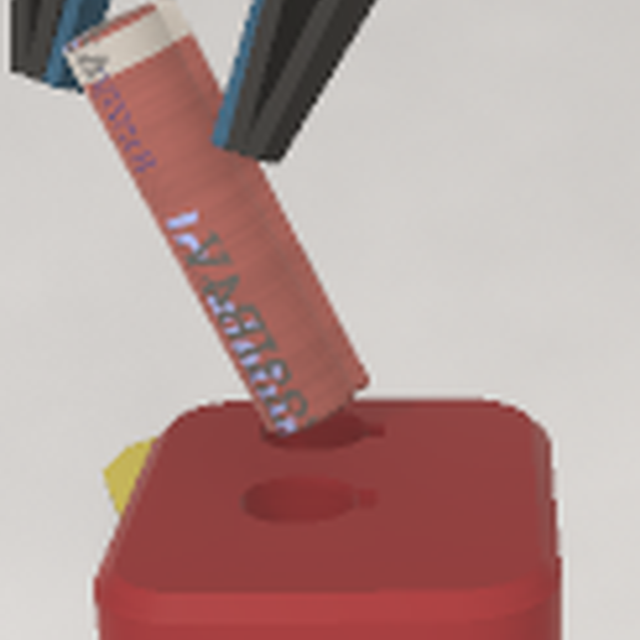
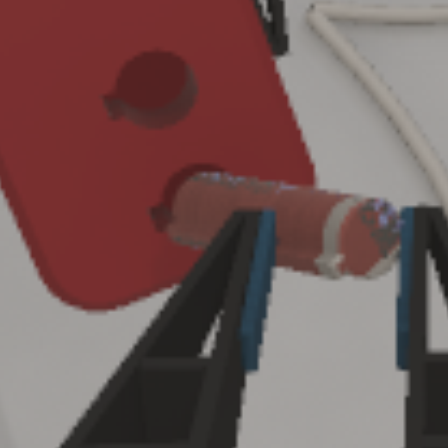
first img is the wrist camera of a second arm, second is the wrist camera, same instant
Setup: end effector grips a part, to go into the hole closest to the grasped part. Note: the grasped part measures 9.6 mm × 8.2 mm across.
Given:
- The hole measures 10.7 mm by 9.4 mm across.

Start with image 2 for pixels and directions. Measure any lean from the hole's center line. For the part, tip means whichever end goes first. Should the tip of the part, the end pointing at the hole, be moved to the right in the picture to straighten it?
Yes
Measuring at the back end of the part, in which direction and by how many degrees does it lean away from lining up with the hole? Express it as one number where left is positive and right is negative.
-24°
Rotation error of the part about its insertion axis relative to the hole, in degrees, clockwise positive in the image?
-10
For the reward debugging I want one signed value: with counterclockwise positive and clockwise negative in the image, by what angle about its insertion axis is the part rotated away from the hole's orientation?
10°
